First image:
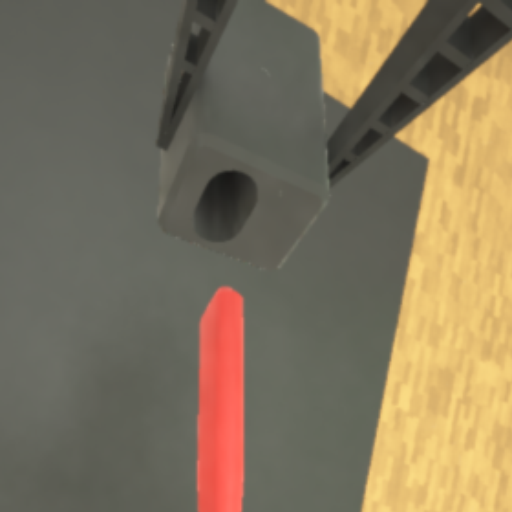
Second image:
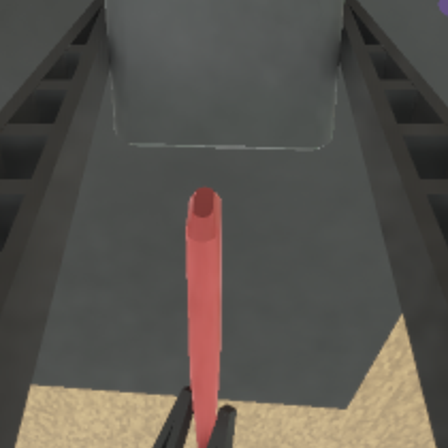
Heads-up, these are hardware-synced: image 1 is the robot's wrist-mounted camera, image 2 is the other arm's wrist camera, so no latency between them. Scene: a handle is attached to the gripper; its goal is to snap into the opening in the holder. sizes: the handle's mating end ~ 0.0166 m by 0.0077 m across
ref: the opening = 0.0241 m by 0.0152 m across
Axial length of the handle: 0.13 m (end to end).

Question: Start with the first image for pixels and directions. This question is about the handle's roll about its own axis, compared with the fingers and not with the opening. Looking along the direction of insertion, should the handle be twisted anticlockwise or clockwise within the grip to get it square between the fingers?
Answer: anticlockwise
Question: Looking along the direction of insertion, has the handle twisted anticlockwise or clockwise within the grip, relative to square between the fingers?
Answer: clockwise
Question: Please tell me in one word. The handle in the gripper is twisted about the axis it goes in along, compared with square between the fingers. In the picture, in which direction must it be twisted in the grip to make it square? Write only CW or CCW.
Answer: CCW
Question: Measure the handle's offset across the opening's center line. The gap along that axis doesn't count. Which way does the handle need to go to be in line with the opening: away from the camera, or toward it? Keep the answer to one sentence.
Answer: It needs to go toward the camera.
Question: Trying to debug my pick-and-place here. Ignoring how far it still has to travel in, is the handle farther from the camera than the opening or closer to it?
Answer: Farther
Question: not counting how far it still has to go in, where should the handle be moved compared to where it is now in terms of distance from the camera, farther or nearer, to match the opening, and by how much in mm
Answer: nearer, 2.2 mm
